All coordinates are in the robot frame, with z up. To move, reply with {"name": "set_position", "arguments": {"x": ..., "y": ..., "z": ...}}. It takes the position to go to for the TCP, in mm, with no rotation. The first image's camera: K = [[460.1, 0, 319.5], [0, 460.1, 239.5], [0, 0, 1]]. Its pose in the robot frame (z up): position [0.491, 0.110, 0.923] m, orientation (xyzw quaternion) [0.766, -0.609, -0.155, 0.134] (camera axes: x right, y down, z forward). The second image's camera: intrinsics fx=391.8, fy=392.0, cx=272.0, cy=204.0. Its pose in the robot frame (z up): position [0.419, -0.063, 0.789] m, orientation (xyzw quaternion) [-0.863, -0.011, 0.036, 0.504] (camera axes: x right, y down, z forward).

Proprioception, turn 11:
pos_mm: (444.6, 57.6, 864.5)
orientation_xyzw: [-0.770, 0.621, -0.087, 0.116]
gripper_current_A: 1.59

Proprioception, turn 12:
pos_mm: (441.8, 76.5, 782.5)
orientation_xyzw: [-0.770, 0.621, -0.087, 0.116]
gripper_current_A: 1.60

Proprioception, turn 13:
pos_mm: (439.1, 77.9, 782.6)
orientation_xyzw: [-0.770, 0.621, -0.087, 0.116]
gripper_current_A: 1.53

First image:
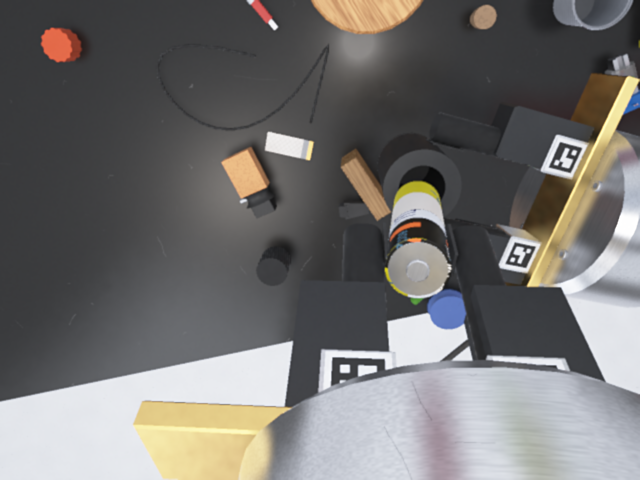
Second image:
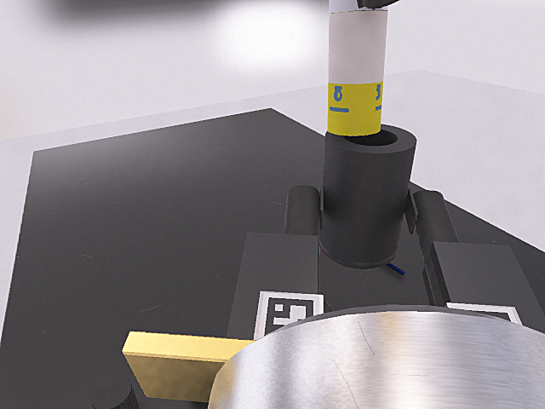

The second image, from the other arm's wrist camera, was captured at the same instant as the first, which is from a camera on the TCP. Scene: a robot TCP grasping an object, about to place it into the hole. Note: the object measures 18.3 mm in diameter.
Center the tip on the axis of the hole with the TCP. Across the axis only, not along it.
{"name": "set_position", "arguments": {"x": 445.0, "y": 77.3, "z": 782.4}}
